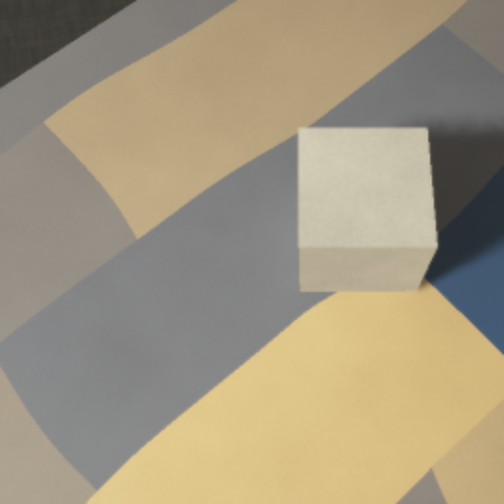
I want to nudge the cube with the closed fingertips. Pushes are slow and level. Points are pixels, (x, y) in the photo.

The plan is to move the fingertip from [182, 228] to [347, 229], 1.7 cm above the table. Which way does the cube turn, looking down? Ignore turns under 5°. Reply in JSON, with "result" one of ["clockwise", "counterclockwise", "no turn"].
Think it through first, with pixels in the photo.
In the photo, it goes mostly right.
The center of mass is at [360, 213].
The push's line passes below the center of mass.
Pushing right, below the center of mass, turns it counterclockwise.
Answer: {"result": "counterclockwise"}
